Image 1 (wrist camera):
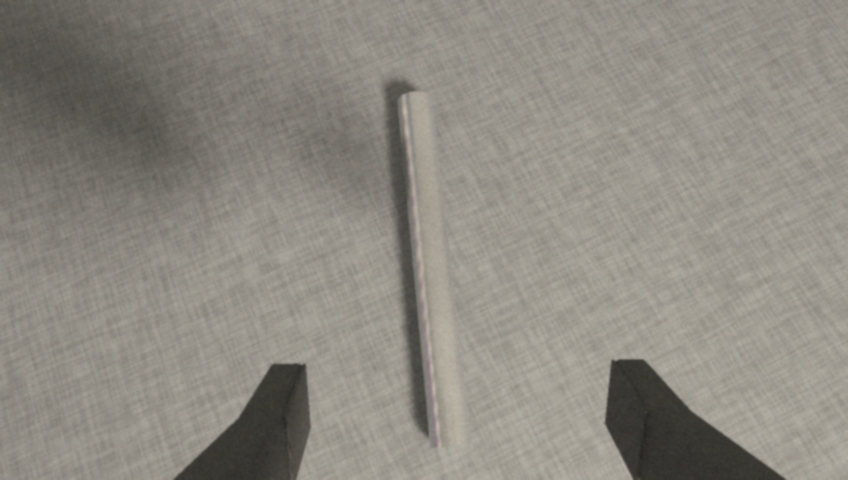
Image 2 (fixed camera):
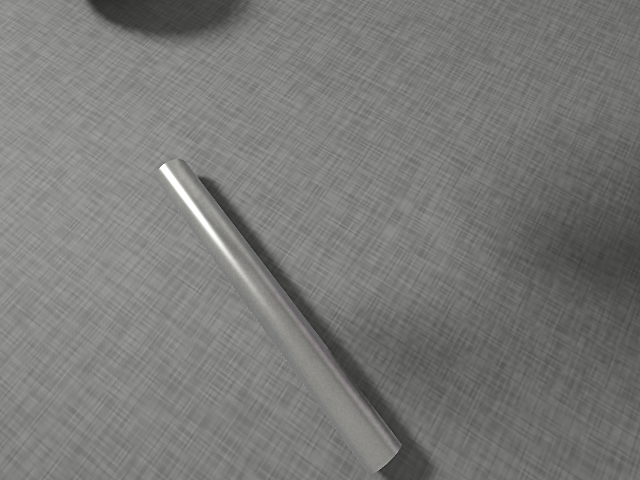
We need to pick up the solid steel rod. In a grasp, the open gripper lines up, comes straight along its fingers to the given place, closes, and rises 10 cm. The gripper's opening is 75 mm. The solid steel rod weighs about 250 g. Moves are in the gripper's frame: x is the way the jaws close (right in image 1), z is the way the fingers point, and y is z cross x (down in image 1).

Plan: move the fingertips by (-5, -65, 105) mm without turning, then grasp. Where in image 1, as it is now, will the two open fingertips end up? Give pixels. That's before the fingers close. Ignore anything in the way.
(332, 99) and (525, 97)

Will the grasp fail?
Yes.

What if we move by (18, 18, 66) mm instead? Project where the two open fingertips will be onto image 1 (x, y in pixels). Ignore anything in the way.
(391, 336) and (594, 333)
